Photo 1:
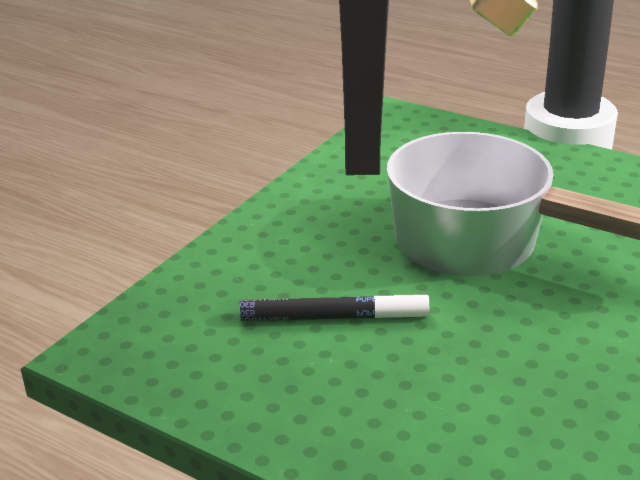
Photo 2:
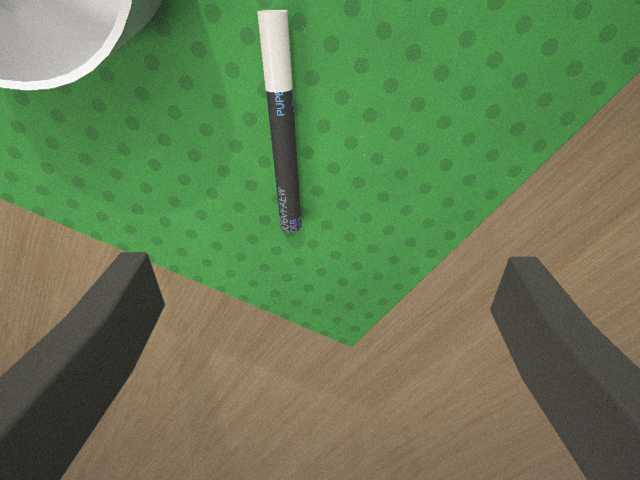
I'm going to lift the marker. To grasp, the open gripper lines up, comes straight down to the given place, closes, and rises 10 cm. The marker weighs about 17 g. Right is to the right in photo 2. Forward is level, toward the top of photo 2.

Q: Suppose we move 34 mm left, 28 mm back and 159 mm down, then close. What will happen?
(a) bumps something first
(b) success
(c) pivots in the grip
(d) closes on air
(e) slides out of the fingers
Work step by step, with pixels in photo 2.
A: Open fingertips: (204, 150) and (347, 151)
Their height above the table: 9 mm
Way in: clear.
The fingers overlap it by 7 mm from their tips.
Width at the pads: 15 mm
Once gripped, the pads press on it about 10° from head-on.
Weight: about 17 g
Center of mass: (283, 136), 9 mm horizontally from the middle of where it's gripped
The pads can hold that.
Answer: b

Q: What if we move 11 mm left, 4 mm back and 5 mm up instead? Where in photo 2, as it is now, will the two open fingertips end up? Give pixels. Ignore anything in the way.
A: (113, 303) and (458, 308)

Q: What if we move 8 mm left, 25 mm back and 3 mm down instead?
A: (156, 333) and (450, 338)

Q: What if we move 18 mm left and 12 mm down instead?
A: (113, 253) and (424, 257)

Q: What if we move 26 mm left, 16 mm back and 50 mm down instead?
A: (148, 227) and (378, 229)
